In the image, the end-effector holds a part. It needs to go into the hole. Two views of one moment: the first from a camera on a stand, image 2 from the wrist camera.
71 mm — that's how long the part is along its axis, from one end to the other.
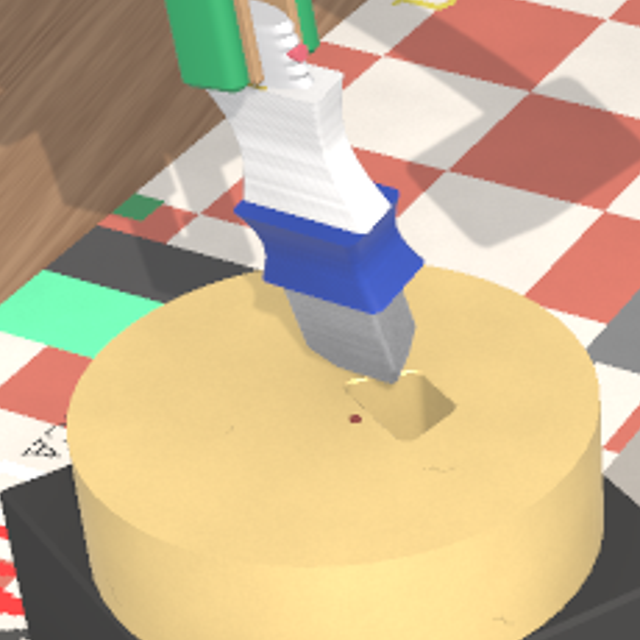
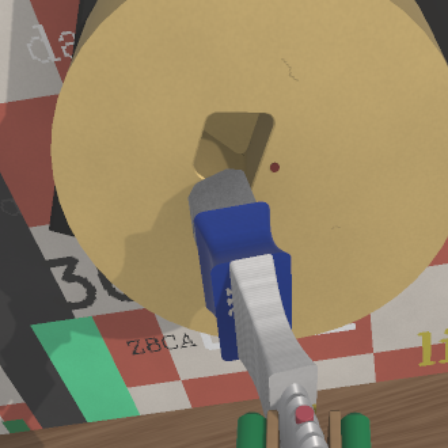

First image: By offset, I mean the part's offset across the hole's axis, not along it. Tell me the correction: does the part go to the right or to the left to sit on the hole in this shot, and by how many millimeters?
To the right, 4.0 millimeters

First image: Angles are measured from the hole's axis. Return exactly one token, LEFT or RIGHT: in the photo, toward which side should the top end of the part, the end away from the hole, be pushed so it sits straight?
RIGHT

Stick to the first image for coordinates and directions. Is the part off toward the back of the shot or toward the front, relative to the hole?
Toward the back

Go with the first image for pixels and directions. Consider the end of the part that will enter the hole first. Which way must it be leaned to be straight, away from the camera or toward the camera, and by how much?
Toward the camera, 7°

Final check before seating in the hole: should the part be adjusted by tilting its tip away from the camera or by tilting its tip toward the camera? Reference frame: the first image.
It should be adjusted by tilting its tip 7° toward the camera.

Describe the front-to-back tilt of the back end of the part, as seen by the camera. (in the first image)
Leaning toward the camera

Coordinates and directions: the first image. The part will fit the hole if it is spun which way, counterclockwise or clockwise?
clockwise

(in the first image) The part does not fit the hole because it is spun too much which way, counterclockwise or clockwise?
counterclockwise

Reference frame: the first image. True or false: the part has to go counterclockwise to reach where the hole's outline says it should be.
False.
